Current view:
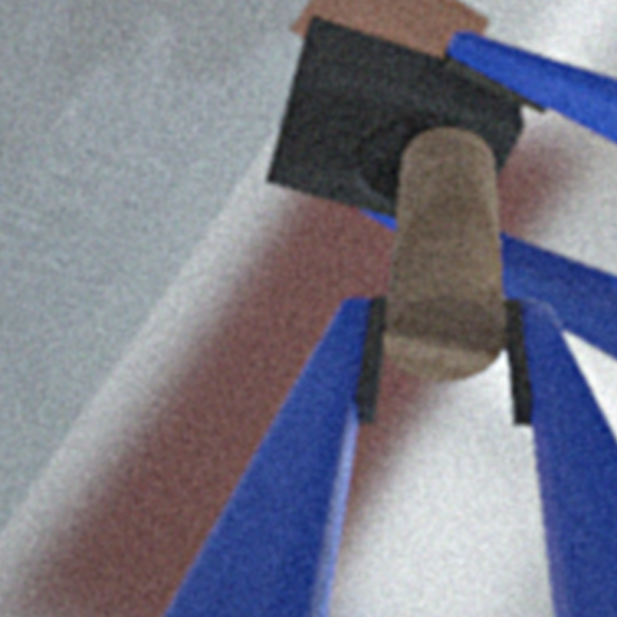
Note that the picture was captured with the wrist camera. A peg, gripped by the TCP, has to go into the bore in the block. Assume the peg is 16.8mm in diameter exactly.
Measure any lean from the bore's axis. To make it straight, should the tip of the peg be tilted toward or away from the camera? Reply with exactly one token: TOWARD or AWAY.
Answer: TOWARD
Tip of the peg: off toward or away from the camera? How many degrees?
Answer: Away, 6°
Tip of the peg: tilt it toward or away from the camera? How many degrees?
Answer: Toward, 6°
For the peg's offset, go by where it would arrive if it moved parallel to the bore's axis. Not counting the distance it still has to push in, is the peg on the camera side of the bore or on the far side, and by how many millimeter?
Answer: On the camera side, 4.2 mm.
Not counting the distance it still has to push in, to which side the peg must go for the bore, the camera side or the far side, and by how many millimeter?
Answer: To the far side, 4.2 mm.
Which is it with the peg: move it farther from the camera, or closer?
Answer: Move it farther from the camera, 4.2 mm.
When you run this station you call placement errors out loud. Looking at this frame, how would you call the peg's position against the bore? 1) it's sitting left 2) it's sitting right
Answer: 2
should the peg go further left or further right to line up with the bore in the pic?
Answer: further left
